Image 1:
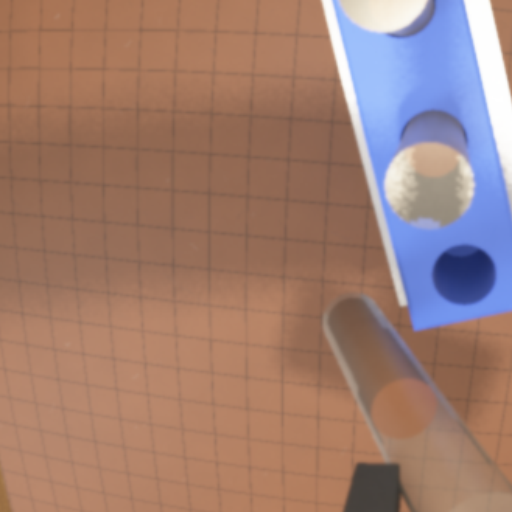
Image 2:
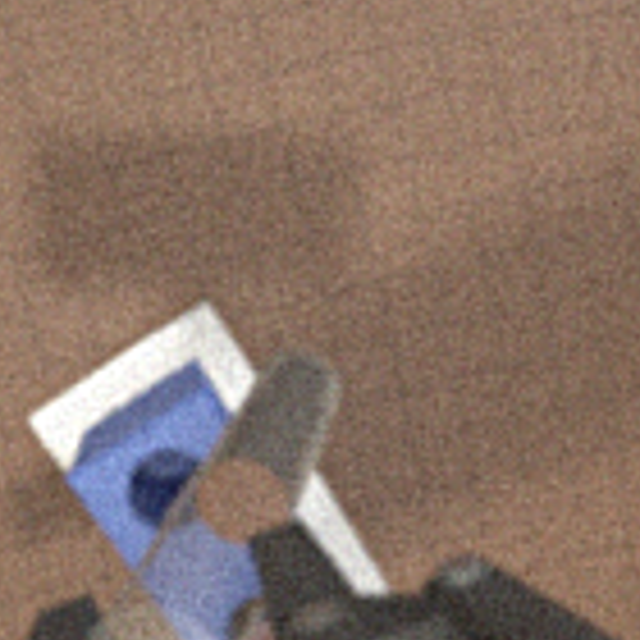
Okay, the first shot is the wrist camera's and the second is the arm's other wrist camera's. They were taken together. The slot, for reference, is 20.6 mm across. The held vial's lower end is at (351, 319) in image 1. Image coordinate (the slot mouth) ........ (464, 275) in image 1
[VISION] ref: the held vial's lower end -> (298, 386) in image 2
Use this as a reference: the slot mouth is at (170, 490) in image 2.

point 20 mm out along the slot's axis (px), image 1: (466, 297)
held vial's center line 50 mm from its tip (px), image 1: (388, 383)
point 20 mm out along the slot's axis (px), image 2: (171, 514)
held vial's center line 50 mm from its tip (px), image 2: (258, 469)
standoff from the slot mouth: 4 mm
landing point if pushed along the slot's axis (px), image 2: (296, 383)
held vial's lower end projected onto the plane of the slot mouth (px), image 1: (352, 314)
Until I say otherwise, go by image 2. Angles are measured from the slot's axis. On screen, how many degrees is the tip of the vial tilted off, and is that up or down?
9°, up
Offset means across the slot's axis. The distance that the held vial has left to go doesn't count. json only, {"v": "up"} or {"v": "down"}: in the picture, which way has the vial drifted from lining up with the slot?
{"v": "up"}
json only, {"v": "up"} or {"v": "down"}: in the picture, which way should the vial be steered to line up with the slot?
{"v": "down"}
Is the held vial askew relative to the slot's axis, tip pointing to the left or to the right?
right
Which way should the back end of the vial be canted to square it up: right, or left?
It should be canted right.
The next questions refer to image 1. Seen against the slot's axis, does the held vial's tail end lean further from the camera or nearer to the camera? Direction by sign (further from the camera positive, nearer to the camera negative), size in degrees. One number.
-5
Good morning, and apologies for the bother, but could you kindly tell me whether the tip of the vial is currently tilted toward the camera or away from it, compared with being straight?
Away
